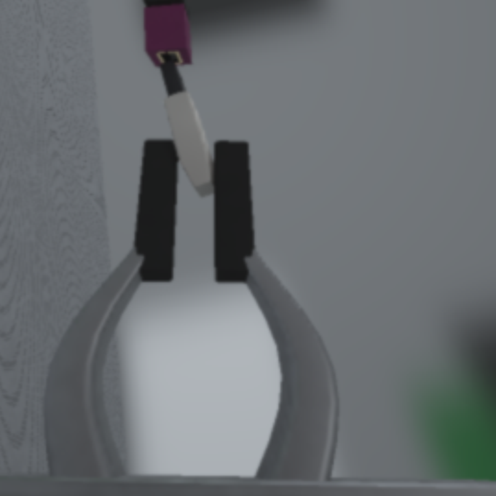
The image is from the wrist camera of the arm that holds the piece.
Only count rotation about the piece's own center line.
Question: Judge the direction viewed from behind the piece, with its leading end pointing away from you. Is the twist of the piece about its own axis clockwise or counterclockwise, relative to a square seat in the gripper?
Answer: Counterclockwise

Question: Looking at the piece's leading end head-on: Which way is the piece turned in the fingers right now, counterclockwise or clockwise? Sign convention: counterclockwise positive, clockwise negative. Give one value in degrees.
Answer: -11
